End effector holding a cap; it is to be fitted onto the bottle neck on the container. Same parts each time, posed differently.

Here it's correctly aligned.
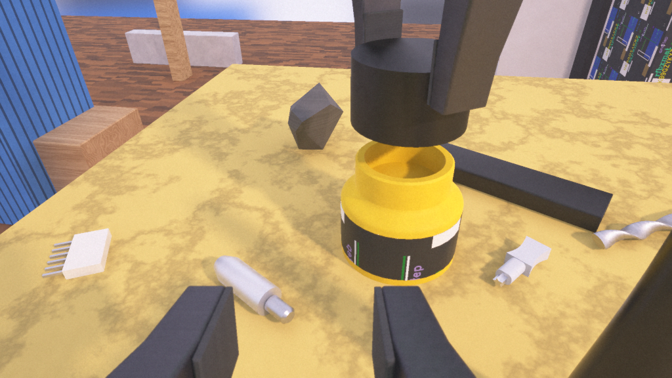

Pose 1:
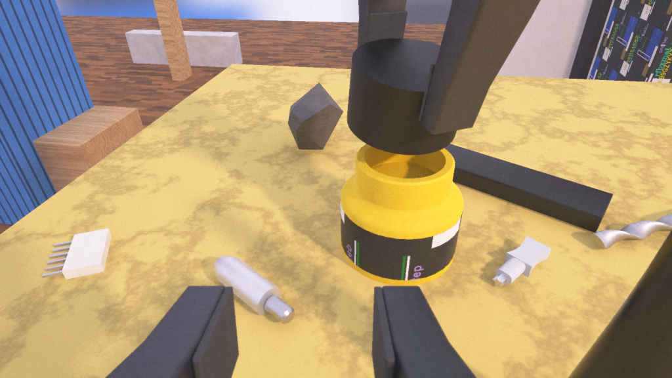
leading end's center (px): [400, 122]
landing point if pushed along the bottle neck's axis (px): [398, 148]

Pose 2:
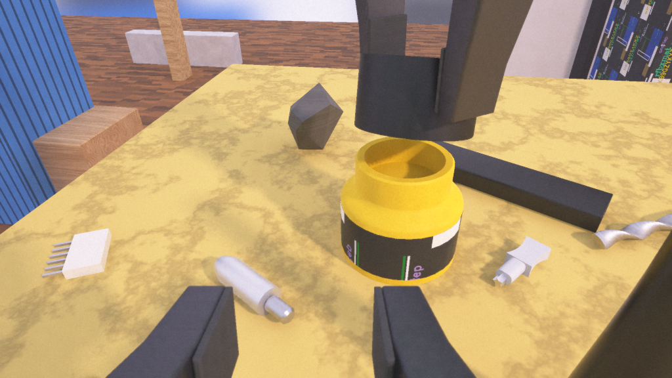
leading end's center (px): [412, 129]
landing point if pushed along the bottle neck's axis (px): [409, 163]

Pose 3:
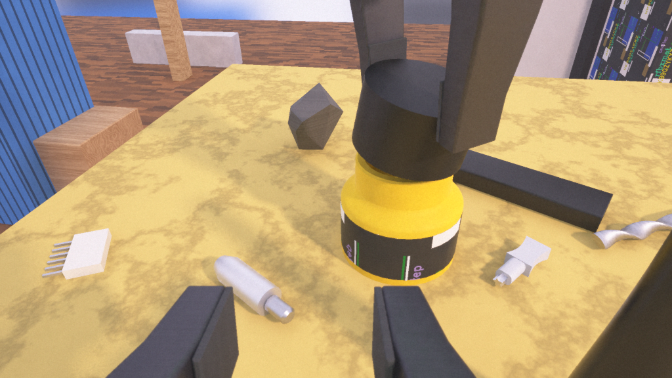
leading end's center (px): [406, 145]
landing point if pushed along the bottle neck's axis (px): [405, 160]
